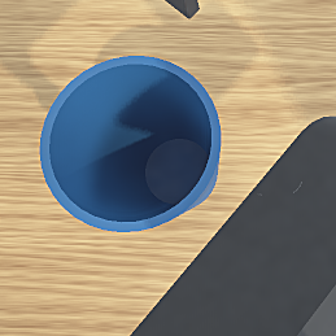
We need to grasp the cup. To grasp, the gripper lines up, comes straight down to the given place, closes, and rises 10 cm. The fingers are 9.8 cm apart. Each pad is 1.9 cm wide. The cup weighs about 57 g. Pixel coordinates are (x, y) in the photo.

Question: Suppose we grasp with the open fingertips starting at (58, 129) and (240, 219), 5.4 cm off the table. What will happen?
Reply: It's held firmly, and lifts cleanly.
